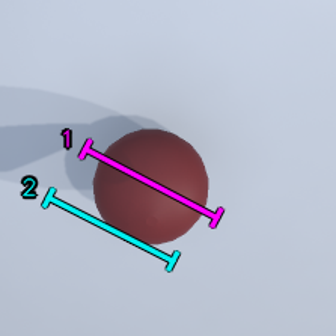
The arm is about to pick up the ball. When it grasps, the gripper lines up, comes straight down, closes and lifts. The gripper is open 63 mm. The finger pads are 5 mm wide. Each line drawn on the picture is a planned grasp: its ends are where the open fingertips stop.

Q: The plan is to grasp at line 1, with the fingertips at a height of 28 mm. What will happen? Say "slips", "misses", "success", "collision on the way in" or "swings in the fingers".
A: success
